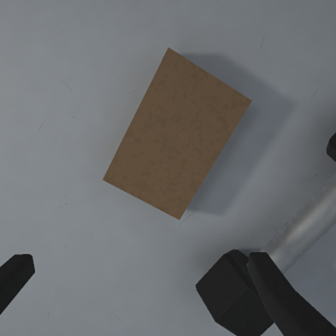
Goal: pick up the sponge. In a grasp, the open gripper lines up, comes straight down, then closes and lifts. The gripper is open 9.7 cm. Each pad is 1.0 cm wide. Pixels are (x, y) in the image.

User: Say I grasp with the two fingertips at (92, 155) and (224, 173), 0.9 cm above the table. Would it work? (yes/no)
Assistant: yes
